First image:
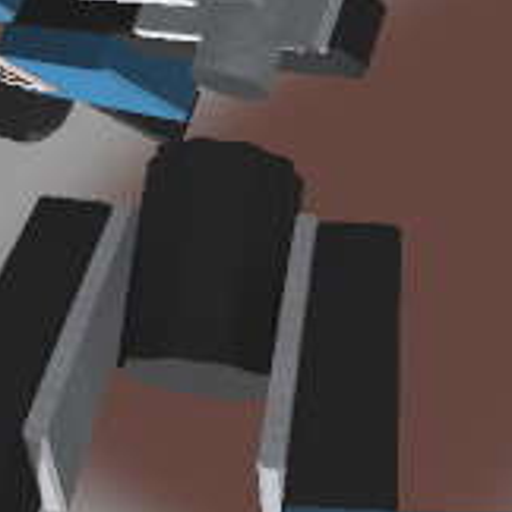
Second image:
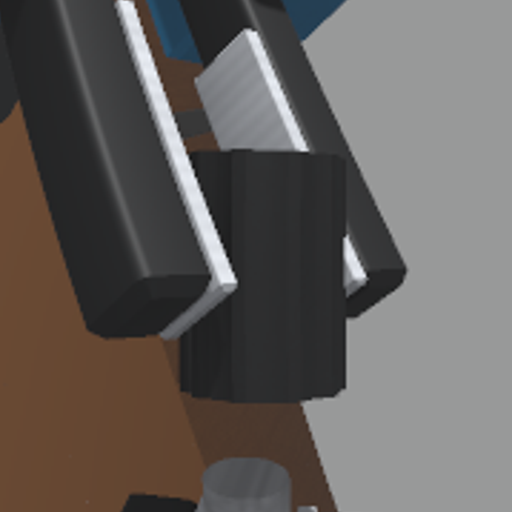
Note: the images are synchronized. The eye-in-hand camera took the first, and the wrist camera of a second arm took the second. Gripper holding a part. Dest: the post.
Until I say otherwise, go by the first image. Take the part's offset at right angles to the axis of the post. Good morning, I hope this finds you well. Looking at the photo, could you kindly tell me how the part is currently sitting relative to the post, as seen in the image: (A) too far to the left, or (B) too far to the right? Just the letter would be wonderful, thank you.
B
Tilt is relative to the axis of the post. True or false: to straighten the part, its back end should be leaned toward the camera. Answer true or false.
false
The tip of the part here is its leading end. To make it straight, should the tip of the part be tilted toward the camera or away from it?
The tip should be tilted 13.1° toward the camera.
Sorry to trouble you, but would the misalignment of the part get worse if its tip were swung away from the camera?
Yes
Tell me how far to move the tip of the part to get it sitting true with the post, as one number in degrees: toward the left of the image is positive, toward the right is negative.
-7.2°
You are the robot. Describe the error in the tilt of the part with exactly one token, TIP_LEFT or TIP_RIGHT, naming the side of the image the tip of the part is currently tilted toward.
TIP_LEFT
